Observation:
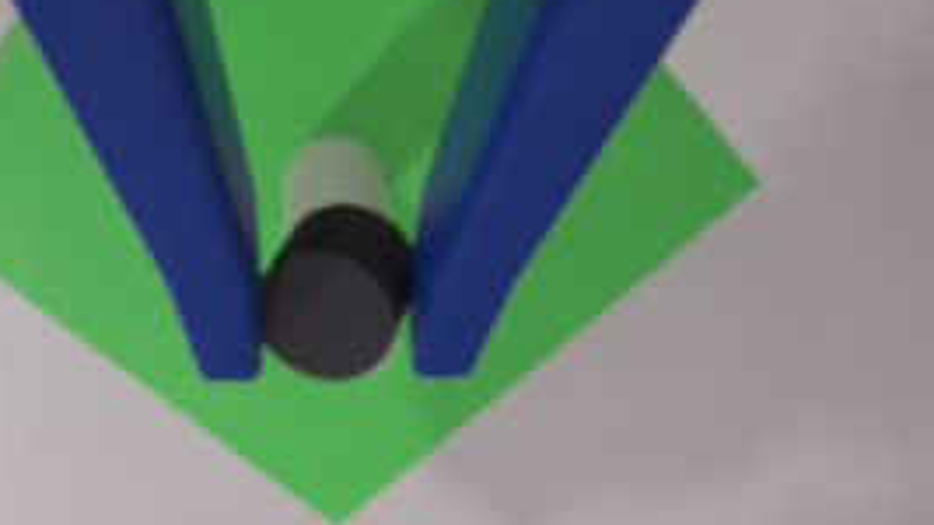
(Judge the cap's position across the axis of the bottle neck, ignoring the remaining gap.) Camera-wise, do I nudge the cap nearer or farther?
farther
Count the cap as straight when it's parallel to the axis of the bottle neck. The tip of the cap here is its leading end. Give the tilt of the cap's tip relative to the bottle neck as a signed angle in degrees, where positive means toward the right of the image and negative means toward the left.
+17°
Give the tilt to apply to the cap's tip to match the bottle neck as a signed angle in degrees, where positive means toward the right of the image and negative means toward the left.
-17°
